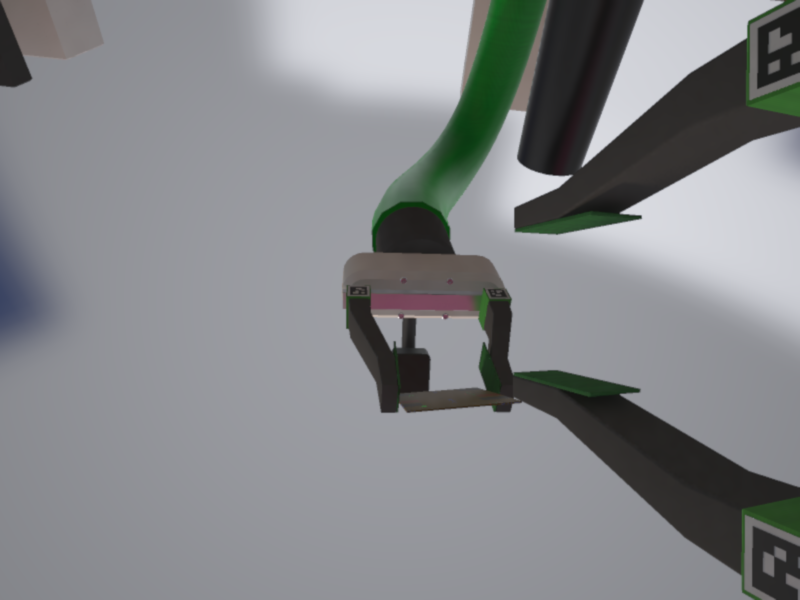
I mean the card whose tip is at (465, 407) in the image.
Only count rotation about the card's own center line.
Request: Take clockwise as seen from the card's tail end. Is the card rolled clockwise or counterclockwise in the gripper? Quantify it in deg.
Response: 5° clockwise
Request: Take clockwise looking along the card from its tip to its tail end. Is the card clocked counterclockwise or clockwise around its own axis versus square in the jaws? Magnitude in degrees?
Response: 5° counterclockwise
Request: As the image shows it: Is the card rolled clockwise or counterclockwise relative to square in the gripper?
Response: Counterclockwise
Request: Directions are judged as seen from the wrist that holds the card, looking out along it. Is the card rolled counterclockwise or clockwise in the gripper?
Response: Clockwise
